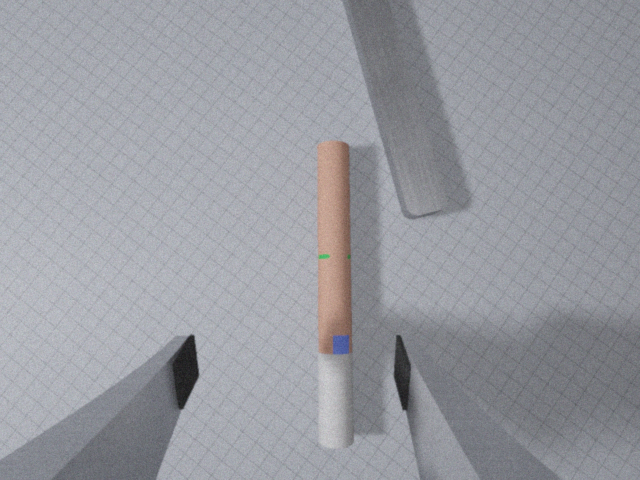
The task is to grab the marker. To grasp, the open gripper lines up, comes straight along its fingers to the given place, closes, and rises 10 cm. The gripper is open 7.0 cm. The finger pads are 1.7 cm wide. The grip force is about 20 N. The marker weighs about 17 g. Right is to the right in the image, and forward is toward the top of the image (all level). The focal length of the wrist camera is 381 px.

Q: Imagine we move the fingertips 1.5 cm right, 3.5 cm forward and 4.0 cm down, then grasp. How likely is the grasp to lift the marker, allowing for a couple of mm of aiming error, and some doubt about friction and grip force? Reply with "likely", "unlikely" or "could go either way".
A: could go either way

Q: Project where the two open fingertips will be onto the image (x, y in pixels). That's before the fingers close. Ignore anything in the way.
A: [259, 262] and [409, 262]
